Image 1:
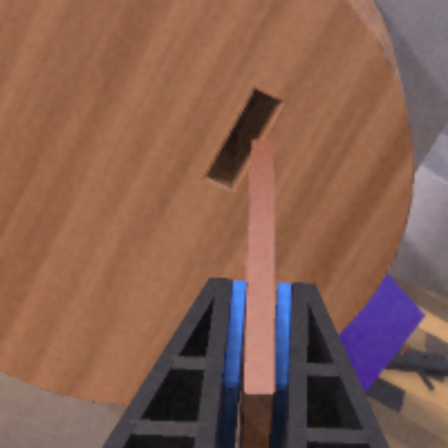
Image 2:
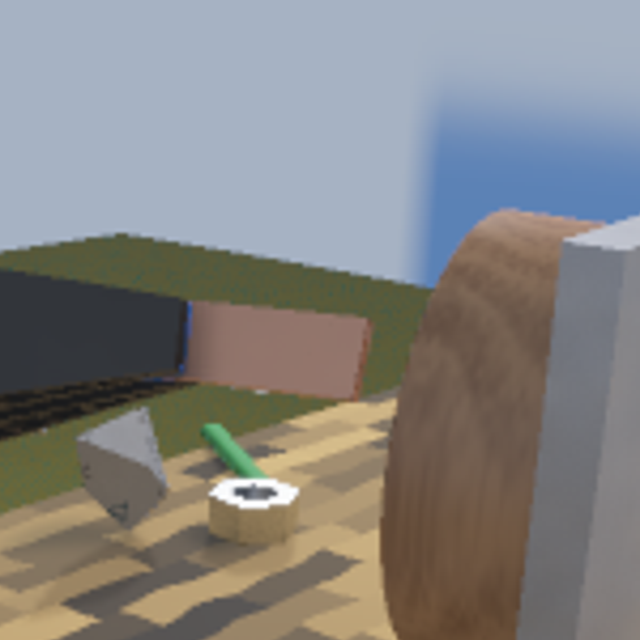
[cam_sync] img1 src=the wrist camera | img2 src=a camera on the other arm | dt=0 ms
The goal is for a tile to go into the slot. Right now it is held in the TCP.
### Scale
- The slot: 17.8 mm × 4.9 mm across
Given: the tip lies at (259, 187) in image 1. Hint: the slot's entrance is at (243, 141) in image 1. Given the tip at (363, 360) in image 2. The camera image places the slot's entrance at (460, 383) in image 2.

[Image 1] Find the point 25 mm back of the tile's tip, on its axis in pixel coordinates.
(258, 275)
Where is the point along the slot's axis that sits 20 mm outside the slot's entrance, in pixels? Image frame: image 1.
(239, 193)
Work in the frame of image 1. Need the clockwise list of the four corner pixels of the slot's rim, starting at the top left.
(255, 90), (281, 103), (232, 190), (206, 178)
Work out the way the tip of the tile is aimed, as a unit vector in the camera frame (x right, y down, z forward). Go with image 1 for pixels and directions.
[-0.11, -0.46, 0.88]
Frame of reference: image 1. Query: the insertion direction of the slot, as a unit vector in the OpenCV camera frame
[-0.10, -0.42, 0.90]
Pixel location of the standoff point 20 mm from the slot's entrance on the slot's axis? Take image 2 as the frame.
(363, 366)
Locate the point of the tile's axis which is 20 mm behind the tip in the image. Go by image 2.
(269, 349)
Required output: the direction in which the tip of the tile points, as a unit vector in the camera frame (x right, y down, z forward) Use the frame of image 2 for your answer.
[0.92, 0.18, -0.34]
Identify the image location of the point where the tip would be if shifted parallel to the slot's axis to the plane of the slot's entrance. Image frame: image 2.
(455, 377)
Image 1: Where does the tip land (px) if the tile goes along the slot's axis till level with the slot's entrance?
(262, 138)
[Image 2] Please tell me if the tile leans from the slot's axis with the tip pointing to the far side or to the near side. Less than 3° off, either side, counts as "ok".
ok
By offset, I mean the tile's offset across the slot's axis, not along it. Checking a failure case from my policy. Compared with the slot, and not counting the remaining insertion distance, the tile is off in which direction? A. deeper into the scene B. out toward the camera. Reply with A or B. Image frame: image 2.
B
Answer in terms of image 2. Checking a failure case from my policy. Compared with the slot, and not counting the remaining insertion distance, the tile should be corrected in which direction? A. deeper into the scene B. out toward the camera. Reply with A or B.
A
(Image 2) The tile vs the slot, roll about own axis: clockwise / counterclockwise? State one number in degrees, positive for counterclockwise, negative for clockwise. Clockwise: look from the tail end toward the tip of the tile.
+24
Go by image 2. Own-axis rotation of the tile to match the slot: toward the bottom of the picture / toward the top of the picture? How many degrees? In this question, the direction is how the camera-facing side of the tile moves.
Down, 24°
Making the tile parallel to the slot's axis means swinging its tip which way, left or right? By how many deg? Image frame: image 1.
Right, 1°
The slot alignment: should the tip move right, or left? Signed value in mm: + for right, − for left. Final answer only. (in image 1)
-3
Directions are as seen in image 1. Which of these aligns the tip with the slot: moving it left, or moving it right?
Left
